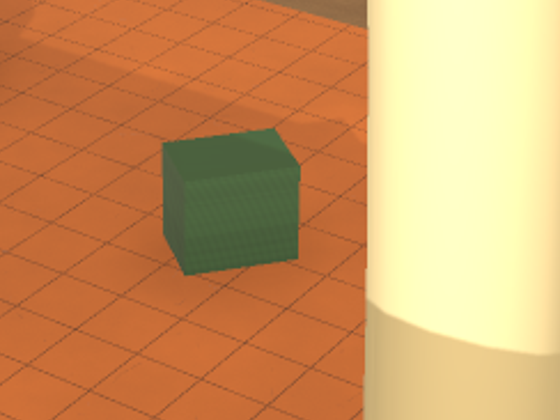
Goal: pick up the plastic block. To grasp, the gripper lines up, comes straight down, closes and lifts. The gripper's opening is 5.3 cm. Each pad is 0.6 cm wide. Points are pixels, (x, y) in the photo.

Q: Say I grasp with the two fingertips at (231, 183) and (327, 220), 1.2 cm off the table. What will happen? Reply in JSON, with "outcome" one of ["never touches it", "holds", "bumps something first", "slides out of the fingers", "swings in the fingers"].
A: {"outcome": "slides out of the fingers"}
